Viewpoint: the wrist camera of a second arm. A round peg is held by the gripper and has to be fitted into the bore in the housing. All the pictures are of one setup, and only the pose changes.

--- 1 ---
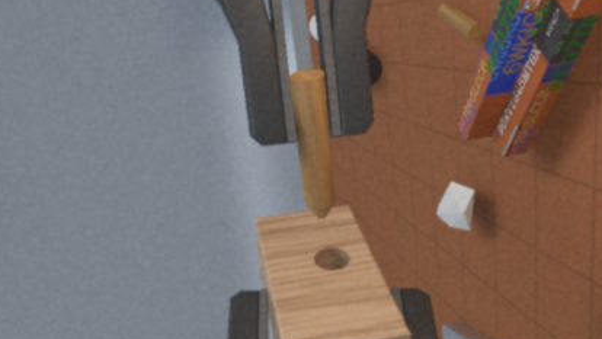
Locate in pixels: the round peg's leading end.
(321, 216)
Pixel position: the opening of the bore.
(331, 258)
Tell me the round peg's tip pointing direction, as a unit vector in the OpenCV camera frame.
[0.12, 0.85, 0.52]
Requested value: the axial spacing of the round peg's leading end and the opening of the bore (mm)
10.7

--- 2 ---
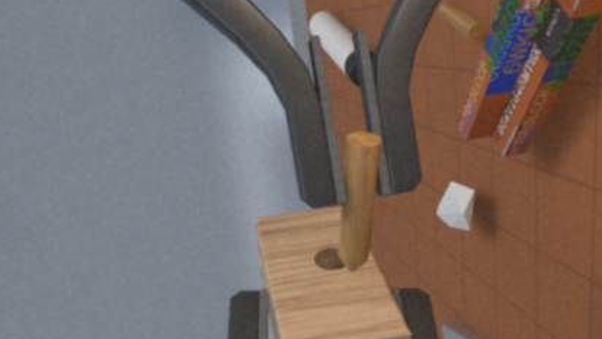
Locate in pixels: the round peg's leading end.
(352, 269)
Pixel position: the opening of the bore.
(331, 258)
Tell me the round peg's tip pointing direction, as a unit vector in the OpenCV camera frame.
[-0.01, 0.84, 0.54]
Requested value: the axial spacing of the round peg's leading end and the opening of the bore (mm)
0.2

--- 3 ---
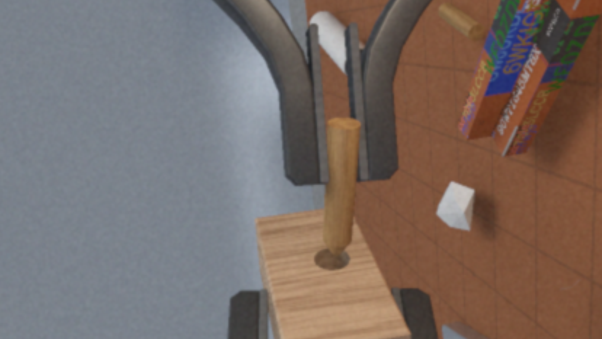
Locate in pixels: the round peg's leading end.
(336, 253)
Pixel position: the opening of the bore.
(331, 258)
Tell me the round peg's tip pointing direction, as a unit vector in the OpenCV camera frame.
[-0.01, 0.87, 0.50]
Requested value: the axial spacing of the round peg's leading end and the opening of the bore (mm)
0.2

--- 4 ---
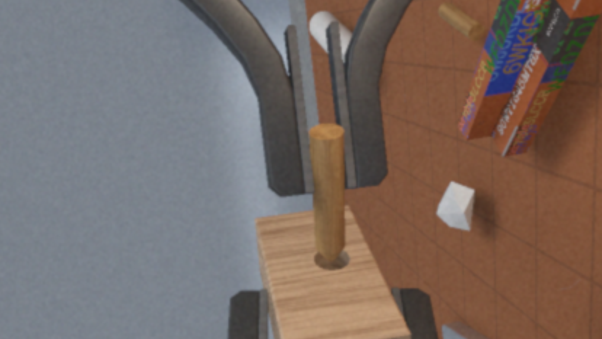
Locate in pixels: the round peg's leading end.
(330, 258)
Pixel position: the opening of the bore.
(331, 258)
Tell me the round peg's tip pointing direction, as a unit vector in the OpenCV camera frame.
[0.06, 0.81, 0.58]
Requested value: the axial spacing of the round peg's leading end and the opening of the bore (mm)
1.8

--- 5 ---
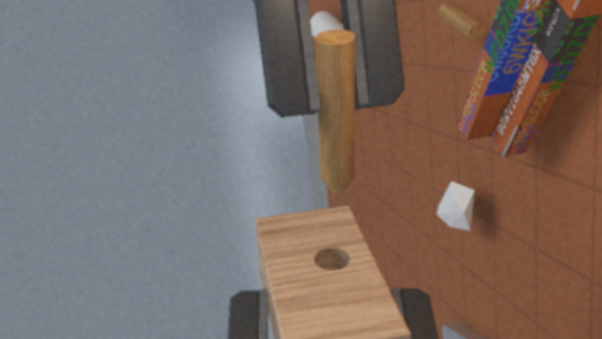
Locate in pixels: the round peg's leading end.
(337, 192)
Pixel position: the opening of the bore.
(331, 258)
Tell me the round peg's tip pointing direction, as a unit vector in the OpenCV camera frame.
[0.06, 0.79, 0.61]
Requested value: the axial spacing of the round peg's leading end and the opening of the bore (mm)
19.6
